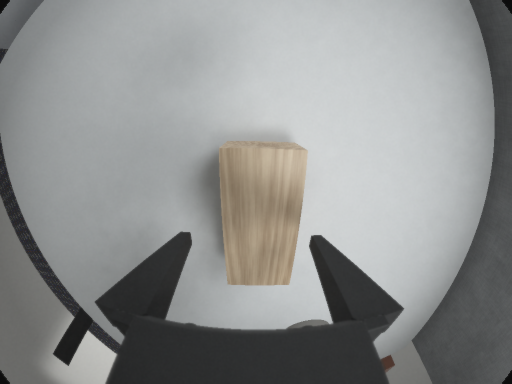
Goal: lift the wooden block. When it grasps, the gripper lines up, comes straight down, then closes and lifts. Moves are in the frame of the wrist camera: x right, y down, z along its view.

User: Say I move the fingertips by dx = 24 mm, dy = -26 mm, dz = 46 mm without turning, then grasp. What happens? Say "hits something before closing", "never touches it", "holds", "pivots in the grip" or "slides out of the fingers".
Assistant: hits something before closing
